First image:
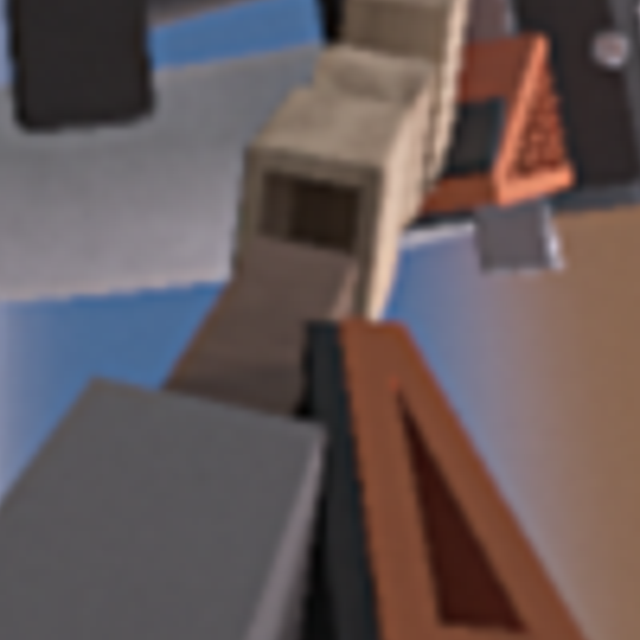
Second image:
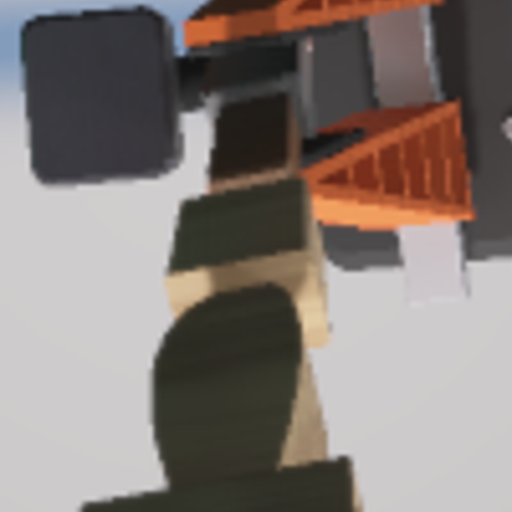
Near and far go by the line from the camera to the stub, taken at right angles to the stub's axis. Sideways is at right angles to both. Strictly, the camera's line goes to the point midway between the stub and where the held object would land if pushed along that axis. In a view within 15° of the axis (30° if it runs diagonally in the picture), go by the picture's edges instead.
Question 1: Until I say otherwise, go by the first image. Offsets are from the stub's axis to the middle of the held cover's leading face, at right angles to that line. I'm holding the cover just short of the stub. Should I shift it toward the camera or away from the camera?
I should shift it toward the camera.

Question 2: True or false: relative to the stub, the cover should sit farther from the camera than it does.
False

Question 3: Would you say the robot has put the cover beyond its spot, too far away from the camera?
Yes

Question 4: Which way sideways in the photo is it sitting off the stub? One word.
left

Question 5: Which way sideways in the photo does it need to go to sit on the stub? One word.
right

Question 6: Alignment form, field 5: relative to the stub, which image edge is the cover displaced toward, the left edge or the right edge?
Left edge
